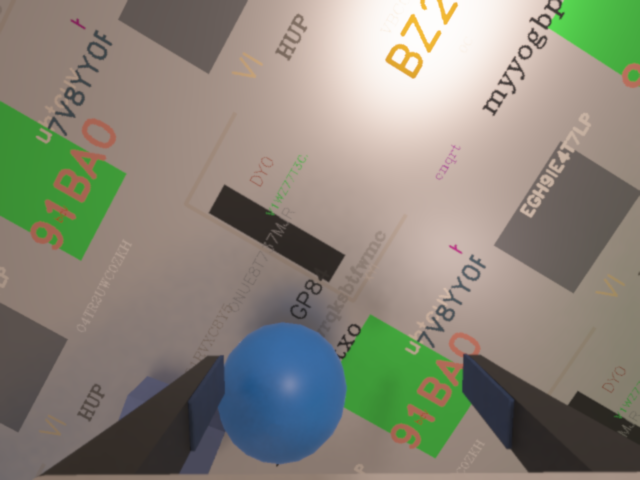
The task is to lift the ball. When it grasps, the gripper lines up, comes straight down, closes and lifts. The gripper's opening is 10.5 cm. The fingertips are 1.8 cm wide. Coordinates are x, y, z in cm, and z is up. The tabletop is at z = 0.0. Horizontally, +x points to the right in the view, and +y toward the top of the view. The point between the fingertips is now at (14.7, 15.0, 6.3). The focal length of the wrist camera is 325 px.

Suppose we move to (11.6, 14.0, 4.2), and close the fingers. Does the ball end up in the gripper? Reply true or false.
true

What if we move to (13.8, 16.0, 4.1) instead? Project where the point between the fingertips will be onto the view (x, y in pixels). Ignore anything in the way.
(321, 333)

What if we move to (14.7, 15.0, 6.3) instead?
(343, 373)
